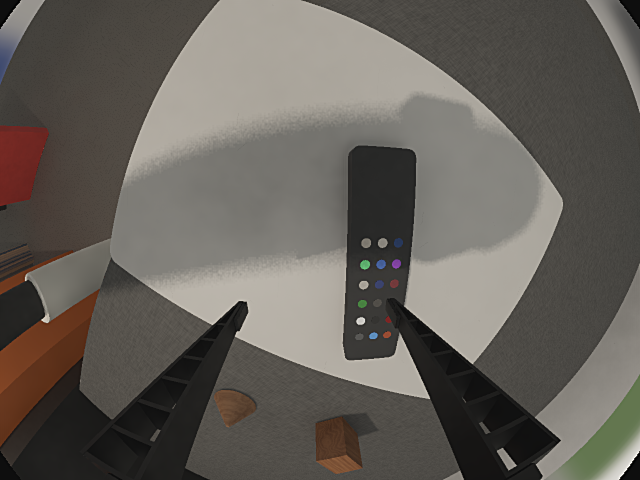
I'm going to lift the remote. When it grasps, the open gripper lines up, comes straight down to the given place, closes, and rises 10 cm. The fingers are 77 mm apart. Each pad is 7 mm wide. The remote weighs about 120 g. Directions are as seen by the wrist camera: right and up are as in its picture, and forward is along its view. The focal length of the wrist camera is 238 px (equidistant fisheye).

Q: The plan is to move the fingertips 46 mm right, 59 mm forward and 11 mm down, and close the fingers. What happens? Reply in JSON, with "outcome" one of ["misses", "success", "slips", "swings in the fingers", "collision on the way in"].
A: {"outcome": "success"}
